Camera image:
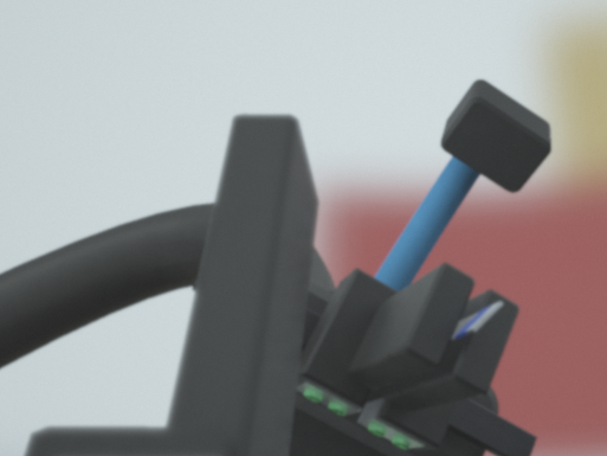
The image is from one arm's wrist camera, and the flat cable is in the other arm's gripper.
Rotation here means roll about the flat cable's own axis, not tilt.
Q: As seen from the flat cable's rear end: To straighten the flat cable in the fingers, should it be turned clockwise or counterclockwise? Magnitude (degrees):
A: Clockwise, 22°
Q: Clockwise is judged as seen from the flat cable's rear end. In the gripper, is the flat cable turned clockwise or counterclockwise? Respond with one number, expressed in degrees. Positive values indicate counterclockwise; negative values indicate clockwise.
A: 22
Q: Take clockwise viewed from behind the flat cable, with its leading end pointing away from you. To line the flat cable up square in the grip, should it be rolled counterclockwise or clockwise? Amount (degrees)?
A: Clockwise, 22°
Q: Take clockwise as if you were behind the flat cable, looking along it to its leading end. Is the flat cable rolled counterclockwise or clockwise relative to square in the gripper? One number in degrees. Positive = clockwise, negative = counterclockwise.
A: -22
